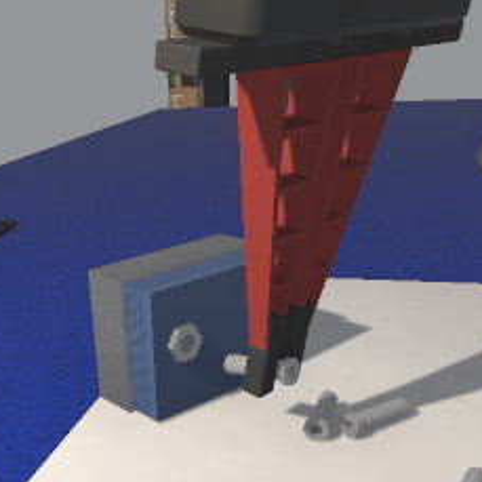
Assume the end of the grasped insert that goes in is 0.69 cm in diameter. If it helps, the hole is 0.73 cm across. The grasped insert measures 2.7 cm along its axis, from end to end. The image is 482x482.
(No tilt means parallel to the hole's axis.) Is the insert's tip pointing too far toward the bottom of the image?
Yes
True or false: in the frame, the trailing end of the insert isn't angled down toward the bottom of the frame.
True
